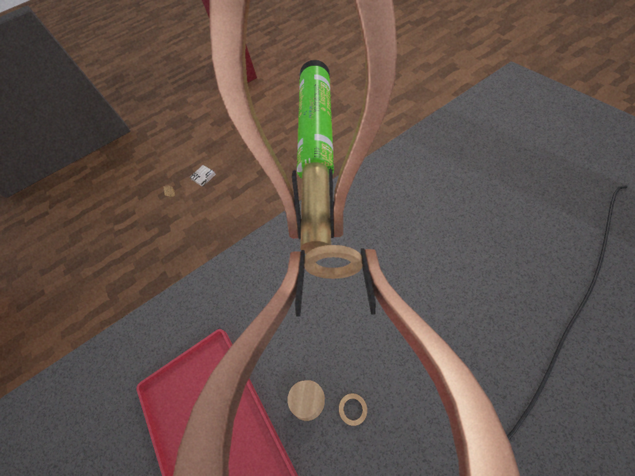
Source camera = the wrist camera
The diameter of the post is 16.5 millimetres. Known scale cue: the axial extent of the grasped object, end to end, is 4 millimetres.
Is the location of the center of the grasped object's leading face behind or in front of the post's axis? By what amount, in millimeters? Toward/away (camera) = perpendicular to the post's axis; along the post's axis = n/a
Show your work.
Leading end at (333, 259), post at (315, 248)
Gap along the axis ≈ 10.3 mm
Pushed straight on, it lands at (332, 241)
Its miss has a component of 7.2 px toward the viewer
Scale that way ≈ 0.92 px/mm
Offset = 7.2 / 0.92 = 7.8 mm
Answer: in front, 7.8 mm

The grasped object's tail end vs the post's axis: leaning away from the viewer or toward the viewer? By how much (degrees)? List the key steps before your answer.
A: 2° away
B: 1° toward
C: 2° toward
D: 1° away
If it were straight, the grasped object would be seen about 64° from end-on
It's seen about 62° from end-on
Its tail end leans 64 - 62 = 2° toward the viewer, so its leading end points away from the viewer
Answer: C

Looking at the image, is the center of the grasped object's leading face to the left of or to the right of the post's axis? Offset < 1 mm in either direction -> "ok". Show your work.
Leading end at (333, 259), post at (315, 248)
Gap along the axis ≈ 10.3 mm
Pushed straight on, it lands at (332, 241)
Its miss has a component of 16.7 px to the right
Scale that way ≈ 1.91 px/mm
Offset = 16.7 / 1.91 = 8.7 mm
Answer: right
